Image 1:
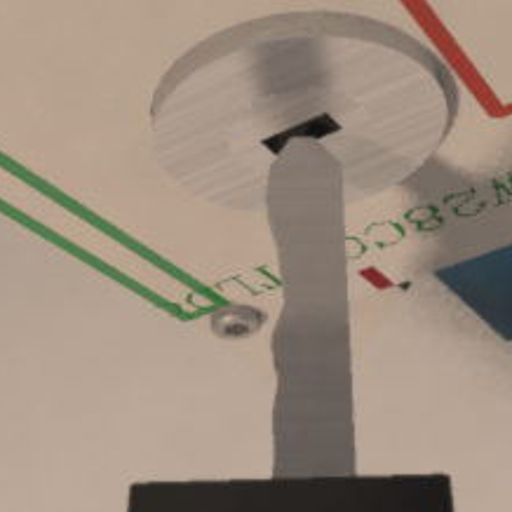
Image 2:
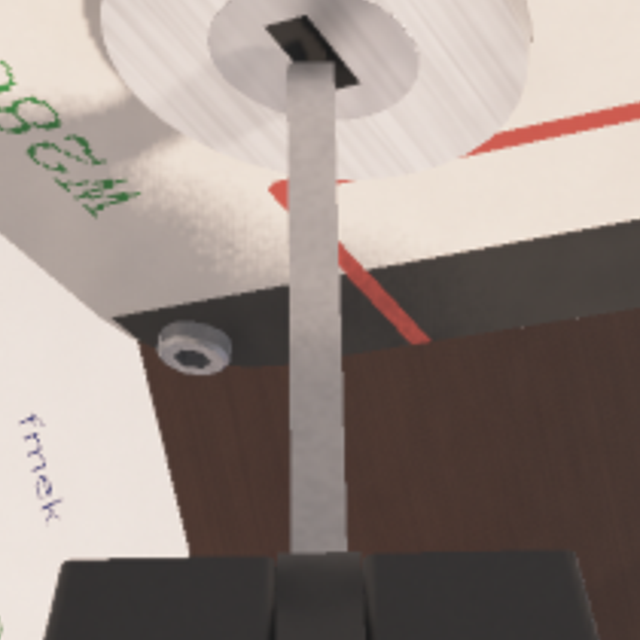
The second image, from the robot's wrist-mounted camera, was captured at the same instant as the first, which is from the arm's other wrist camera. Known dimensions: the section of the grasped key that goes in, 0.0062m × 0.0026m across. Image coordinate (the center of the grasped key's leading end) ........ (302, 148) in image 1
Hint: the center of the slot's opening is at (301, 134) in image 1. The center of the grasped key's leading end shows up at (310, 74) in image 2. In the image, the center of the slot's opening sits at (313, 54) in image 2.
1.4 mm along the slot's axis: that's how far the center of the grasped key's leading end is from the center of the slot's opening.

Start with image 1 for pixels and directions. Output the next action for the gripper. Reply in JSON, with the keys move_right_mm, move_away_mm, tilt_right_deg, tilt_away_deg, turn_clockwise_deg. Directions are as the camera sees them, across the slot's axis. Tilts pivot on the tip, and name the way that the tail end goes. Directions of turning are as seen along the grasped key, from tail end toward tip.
{"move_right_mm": 0.0, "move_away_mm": 0.0, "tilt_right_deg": 4, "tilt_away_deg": 9, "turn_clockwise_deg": -29}
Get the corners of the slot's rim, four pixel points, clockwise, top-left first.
(259, 140), (326, 111), (343, 128), (276, 156)
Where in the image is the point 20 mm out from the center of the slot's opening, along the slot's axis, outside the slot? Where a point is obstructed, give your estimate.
(327, 350)
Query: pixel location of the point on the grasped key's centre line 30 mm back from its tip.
(311, 466)
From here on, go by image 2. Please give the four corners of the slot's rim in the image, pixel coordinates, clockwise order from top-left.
(263, 25), (306, 14), (361, 83), (319, 93)
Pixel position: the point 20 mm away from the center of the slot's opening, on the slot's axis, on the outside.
(262, 358)
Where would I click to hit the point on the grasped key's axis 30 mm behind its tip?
(318, 540)
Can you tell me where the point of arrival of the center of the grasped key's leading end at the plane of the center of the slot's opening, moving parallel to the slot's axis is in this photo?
(313, 55)
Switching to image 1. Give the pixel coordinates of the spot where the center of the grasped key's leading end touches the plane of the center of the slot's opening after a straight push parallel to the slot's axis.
(301, 134)
